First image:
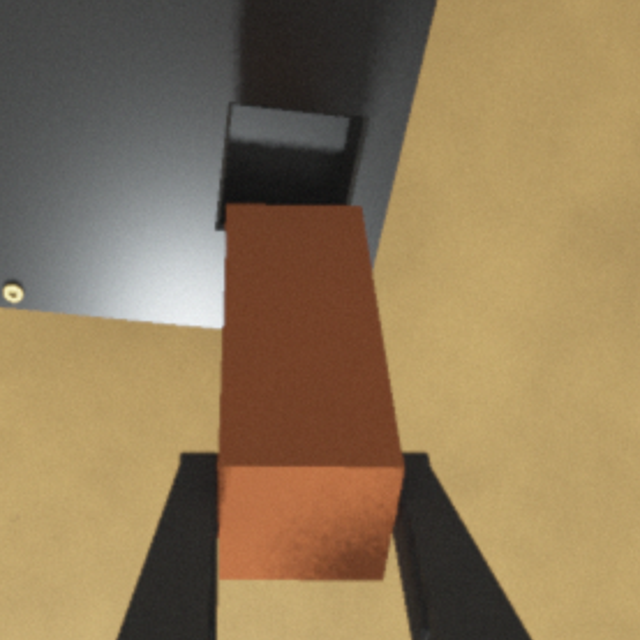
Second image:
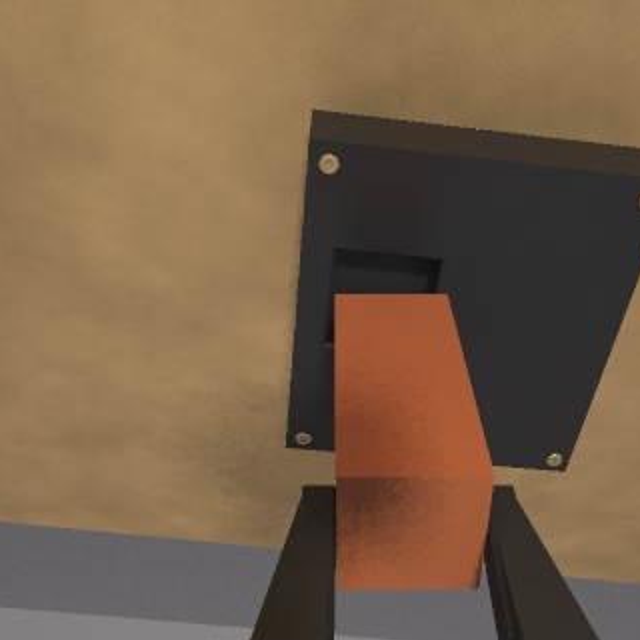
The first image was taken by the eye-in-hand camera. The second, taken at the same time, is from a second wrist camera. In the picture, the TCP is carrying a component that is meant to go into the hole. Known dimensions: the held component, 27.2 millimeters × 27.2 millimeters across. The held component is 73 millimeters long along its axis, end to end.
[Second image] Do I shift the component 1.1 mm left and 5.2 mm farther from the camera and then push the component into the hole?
No. Tilt the component's tail end 3° farther from the camera, pivoting on its leading end. Turn it 6° clockwise, as seen from its tail end. Then make that move, and guide it straight in.
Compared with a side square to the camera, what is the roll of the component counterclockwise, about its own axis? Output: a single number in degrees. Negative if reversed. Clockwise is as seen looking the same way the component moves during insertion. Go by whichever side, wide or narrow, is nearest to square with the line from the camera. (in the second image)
-8
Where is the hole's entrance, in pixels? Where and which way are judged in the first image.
(288, 176)
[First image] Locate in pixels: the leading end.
(291, 262)
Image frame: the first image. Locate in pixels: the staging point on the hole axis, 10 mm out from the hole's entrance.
(290, 196)
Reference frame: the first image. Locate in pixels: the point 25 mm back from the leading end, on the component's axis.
(295, 335)
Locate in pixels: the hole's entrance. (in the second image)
(382, 304)
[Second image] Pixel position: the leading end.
(389, 344)
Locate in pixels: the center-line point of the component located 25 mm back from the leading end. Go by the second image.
(395, 396)
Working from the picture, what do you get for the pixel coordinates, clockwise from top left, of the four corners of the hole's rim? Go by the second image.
(336, 251), (442, 262), (424, 353), (326, 344)
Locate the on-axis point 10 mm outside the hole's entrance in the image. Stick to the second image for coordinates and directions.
(383, 322)
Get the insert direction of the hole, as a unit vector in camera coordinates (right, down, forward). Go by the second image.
[0.00, -0.66, 0.75]
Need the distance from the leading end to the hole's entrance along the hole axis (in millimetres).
29.8
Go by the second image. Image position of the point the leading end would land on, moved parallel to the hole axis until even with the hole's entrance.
(385, 287)
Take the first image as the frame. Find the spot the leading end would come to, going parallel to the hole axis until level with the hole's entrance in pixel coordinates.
(285, 197)
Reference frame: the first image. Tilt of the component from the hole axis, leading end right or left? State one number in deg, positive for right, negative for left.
+1
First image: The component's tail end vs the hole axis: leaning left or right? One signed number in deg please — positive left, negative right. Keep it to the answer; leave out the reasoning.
+1
